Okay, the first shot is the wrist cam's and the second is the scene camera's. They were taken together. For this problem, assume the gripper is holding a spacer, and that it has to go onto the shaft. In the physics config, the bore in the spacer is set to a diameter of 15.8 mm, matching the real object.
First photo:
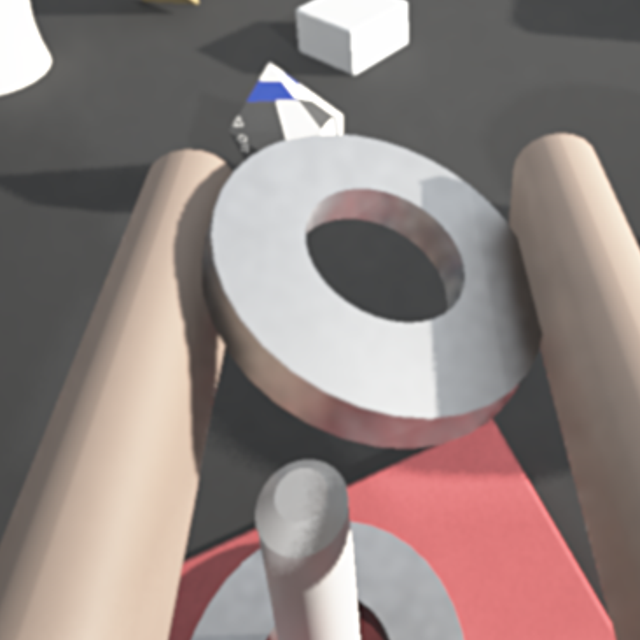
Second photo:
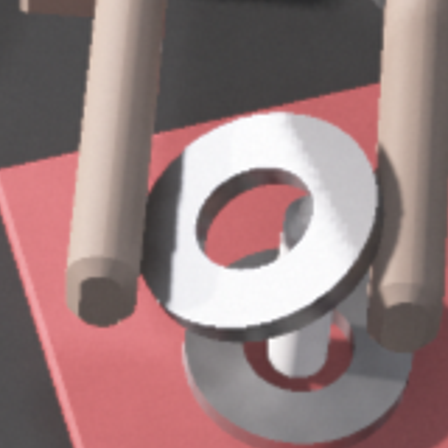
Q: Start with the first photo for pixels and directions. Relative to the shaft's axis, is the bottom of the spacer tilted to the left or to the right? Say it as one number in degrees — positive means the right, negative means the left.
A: -21

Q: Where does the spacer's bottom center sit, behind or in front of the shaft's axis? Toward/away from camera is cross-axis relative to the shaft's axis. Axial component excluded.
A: behind
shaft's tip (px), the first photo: (301, 494)
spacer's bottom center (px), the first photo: (371, 280)
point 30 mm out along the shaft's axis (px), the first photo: (268, 239)
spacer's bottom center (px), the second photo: (264, 236)
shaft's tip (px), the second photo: (315, 213)
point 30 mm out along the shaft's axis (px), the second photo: (332, 85)
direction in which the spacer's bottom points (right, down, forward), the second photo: [0.41, 0.51, 0.75]
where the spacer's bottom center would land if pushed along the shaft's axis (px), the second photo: (258, 286)
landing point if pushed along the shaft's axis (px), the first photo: (374, 368)
